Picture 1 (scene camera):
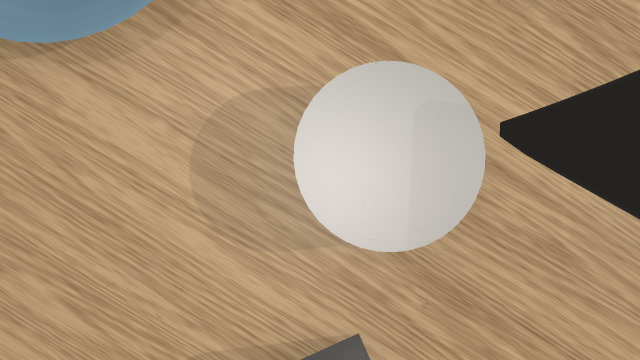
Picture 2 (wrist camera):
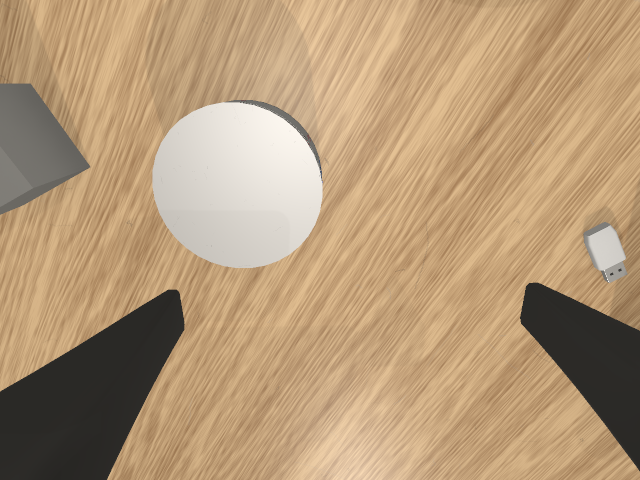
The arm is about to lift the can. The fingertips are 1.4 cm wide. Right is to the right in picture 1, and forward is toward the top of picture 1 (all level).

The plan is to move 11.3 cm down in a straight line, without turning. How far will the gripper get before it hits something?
About 9.2 cm
